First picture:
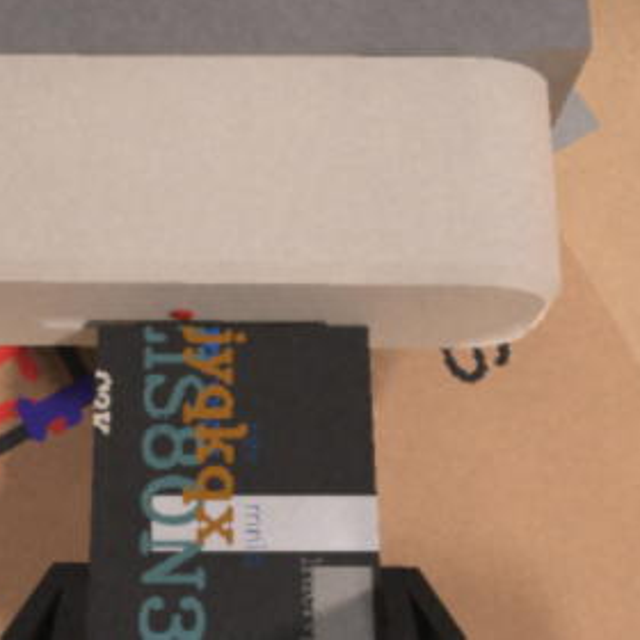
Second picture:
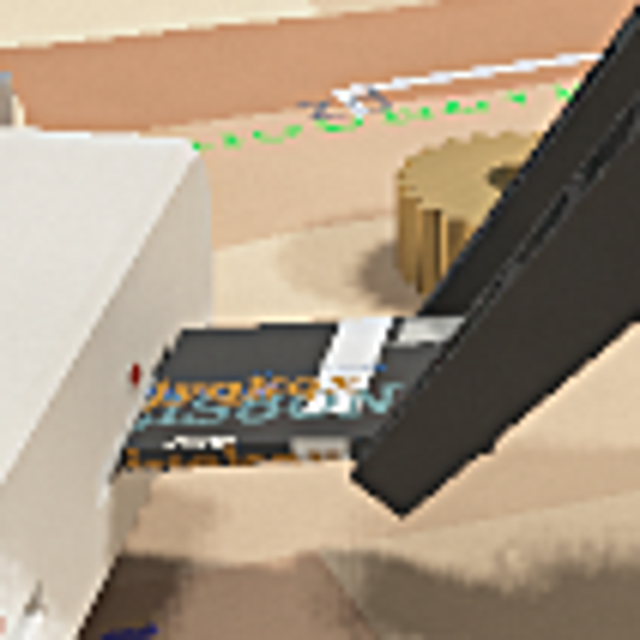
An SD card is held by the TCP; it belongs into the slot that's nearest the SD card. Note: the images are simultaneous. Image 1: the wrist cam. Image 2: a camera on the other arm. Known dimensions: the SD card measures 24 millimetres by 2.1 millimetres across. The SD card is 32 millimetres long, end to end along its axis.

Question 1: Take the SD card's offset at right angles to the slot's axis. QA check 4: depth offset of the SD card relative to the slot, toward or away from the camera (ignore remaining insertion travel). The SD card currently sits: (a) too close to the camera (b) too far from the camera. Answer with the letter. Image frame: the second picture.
b
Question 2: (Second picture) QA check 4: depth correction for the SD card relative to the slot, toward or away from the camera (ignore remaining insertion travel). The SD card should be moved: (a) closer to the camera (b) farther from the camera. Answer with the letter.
a
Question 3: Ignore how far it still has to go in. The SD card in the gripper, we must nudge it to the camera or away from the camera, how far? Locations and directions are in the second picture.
To the camera, 3.8 mm.
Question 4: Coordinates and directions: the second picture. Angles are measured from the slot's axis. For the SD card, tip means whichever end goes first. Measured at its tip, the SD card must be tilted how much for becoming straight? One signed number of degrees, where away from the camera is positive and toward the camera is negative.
-3°
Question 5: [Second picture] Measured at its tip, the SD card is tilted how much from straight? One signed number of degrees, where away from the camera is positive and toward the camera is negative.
+3°
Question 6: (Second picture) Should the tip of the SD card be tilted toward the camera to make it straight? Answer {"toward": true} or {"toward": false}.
{"toward": true}
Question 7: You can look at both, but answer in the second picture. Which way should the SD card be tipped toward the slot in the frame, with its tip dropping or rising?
rising
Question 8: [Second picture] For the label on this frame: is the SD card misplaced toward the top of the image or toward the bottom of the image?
Top
